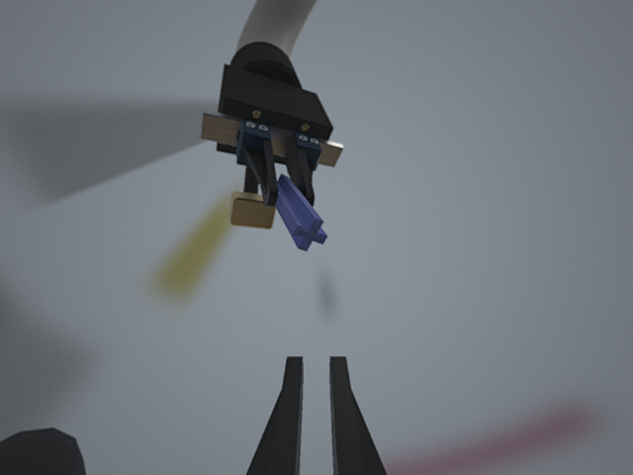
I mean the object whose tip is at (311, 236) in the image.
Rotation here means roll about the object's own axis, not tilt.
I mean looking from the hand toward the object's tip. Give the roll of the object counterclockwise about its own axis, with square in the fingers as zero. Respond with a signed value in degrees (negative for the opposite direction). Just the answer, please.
14
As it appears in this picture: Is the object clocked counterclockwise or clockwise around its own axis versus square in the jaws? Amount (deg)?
Clockwise, 14 degrees
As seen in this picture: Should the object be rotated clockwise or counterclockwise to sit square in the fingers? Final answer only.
Counterclockwise
